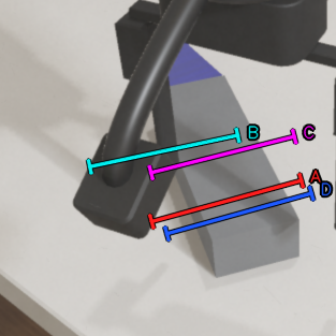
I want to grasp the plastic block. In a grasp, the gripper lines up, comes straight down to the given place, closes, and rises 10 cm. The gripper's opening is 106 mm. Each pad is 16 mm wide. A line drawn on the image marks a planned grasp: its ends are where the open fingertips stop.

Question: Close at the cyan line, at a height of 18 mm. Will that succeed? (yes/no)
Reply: no
